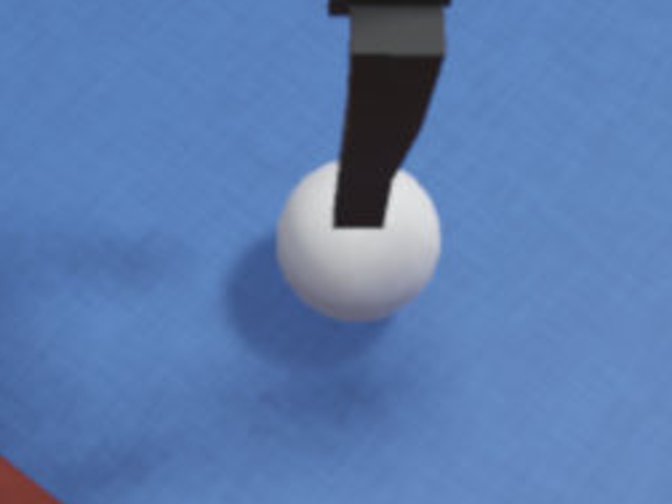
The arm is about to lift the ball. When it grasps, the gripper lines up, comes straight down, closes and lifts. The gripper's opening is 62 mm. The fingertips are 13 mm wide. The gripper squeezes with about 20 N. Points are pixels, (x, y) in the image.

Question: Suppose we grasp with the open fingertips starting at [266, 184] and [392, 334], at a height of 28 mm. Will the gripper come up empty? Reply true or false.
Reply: false
